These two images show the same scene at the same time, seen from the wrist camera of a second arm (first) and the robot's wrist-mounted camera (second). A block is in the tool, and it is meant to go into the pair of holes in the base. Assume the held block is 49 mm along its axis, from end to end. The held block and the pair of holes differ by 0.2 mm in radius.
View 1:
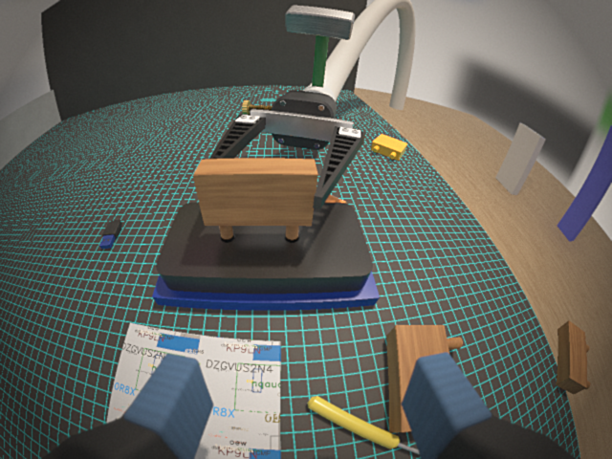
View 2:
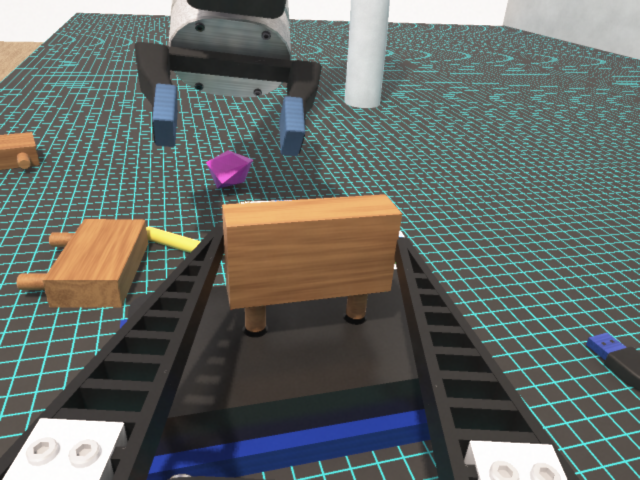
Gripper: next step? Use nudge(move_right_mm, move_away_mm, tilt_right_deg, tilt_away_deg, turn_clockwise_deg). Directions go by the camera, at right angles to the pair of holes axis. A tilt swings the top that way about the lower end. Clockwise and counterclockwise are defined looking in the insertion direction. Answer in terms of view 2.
nudge(0.0, 0.0, 0, 0, 0)
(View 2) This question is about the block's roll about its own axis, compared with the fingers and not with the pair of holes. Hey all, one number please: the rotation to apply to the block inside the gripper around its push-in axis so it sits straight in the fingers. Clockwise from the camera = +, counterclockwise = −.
16°
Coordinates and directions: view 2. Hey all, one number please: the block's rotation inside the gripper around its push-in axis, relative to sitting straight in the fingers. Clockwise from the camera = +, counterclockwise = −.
-16°
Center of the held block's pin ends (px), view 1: (259, 235)
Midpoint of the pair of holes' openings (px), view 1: (259, 237)
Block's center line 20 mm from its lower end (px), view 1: (257, 210)
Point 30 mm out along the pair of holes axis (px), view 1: (256, 198)
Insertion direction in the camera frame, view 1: [-0.08, 0.72, 0.69]
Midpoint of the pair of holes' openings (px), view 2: (306, 322)
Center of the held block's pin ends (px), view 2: (306, 319)
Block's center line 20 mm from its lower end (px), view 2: (309, 277)
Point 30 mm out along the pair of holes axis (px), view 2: (310, 258)
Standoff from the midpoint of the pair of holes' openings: 1.5 mm
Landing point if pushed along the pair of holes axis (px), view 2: (306, 323)
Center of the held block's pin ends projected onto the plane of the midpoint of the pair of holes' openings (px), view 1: (259, 237)
